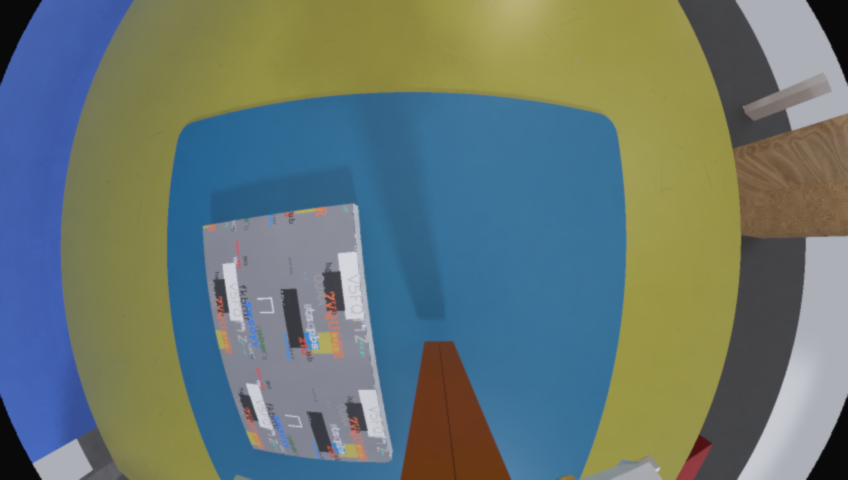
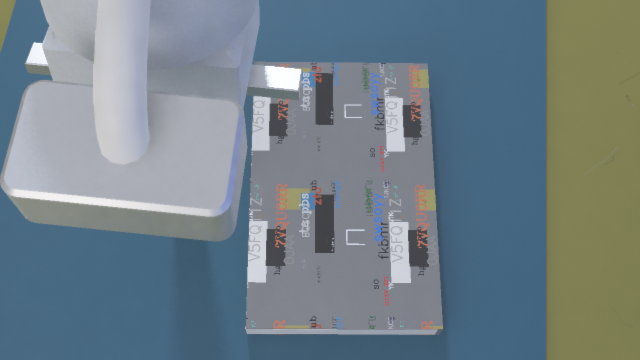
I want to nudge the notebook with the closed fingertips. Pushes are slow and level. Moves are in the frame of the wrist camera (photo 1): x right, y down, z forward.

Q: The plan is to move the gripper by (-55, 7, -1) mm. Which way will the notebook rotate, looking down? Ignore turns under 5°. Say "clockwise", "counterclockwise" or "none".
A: none
